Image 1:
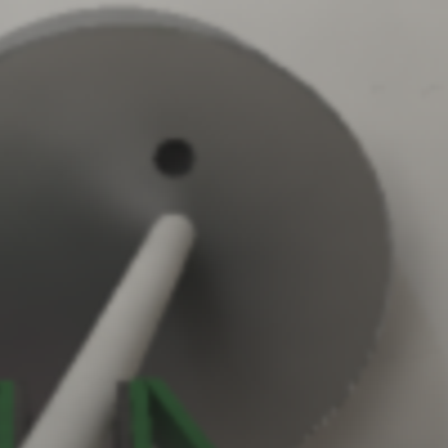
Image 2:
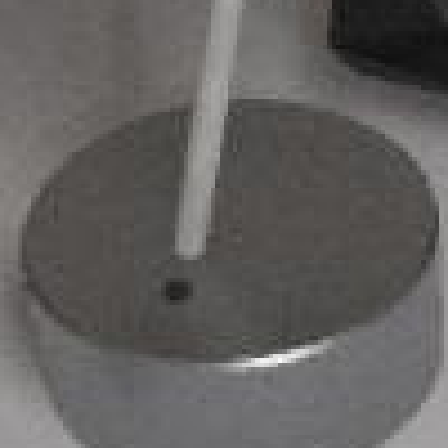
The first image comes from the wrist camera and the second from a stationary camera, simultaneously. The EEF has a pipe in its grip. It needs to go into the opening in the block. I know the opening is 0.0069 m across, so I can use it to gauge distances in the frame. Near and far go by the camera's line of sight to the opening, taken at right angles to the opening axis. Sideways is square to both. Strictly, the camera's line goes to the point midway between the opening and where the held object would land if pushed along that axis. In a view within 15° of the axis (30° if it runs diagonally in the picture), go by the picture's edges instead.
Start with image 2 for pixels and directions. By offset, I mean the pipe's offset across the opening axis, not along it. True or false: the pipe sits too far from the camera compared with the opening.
True

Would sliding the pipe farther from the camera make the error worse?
Yes

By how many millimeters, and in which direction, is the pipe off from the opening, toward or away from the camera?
12.3 mm away from the camera

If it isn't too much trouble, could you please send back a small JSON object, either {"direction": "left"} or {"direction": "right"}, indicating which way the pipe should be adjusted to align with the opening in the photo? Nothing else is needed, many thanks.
{"direction": "left"}

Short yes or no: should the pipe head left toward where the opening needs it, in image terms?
Yes

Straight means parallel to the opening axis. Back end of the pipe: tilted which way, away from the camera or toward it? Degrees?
Toward the camera, 4°

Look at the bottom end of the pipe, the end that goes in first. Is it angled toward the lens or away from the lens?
away

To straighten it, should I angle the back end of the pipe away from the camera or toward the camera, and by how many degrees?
Away from the camera, 4 degrees

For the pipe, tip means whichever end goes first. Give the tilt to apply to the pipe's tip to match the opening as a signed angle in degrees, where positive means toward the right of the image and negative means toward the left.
+12°
